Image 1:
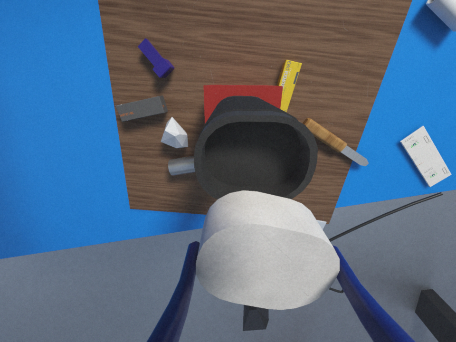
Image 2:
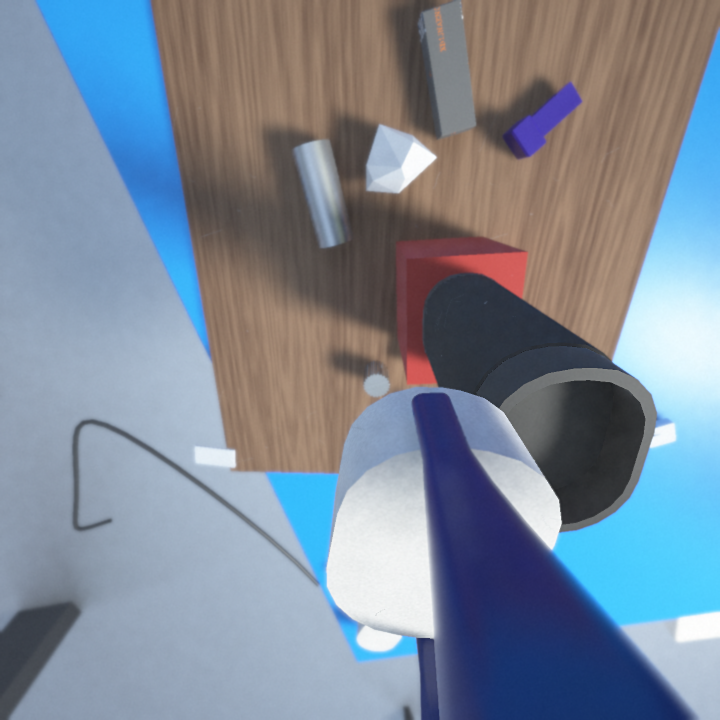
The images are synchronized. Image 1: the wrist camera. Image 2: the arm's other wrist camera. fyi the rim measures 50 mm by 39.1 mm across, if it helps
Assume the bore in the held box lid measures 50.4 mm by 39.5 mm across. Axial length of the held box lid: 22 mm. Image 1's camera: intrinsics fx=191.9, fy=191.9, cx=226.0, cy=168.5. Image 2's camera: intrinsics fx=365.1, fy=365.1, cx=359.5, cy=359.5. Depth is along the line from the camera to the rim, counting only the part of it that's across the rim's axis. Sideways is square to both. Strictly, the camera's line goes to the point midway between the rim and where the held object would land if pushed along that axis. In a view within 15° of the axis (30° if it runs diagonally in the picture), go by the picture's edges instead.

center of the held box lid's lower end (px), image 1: (258, 231)
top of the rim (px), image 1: (254, 164)
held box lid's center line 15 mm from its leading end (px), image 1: (263, 257)
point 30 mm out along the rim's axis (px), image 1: (267, 207)
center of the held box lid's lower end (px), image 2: (422, 479)
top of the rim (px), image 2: (564, 460)
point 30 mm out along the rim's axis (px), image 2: (650, 576)
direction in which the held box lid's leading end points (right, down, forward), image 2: [0.02, -0.41, 0.91]
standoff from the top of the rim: 0.6 mm
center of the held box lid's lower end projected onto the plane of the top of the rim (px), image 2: (422, 478)
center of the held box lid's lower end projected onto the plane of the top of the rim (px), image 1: (258, 230)
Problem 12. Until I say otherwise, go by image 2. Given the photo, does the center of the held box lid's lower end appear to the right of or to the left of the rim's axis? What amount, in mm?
33.5 mm left
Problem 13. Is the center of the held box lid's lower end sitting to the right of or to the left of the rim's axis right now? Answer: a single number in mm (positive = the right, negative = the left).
-33.5
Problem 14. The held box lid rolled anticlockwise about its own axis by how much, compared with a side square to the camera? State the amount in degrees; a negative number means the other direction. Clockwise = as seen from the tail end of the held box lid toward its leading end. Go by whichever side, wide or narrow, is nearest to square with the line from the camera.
-22
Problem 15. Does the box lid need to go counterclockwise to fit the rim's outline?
Yes
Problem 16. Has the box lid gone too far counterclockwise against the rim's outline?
No
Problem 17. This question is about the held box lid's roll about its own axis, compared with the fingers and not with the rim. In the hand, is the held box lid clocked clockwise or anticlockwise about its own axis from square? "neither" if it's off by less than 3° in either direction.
clockwise
